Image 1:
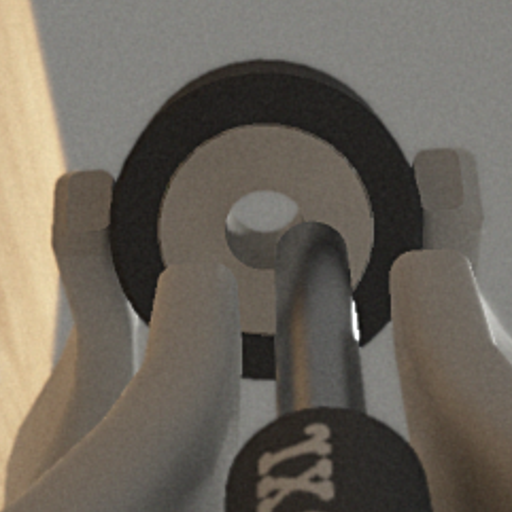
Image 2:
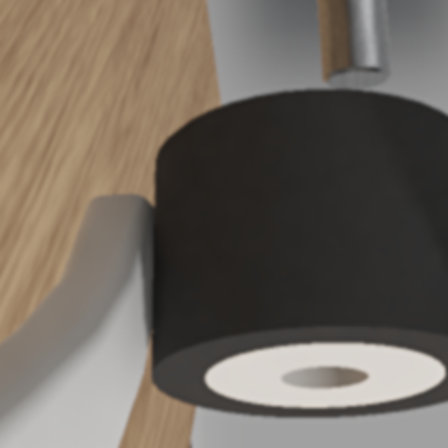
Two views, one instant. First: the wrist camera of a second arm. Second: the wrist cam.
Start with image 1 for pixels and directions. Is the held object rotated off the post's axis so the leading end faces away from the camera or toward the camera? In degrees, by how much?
toward, 10°
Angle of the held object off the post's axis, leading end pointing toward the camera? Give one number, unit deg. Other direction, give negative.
10
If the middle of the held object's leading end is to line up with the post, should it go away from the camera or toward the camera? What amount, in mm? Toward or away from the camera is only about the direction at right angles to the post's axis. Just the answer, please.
toward, 0.5 mm
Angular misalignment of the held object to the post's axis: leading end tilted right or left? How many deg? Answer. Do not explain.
right, 1°
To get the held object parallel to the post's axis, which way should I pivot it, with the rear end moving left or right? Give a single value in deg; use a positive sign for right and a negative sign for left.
1
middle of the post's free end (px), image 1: (311, 253)
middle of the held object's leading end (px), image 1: (265, 230)
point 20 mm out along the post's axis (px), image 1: (307, 181)
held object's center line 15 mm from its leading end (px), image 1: (265, 205)
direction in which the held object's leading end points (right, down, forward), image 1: [-0.05, 0.16, -0.99]
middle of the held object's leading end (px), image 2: (316, 158)
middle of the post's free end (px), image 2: (357, 80)
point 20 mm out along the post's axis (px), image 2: (371, 291)
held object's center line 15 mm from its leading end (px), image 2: (322, 313)
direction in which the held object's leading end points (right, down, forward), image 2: [-0.01, -0.91, 0.42]
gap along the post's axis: 7.3 mm
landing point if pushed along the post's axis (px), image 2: (312, 82)
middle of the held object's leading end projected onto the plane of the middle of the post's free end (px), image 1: (264, 259)
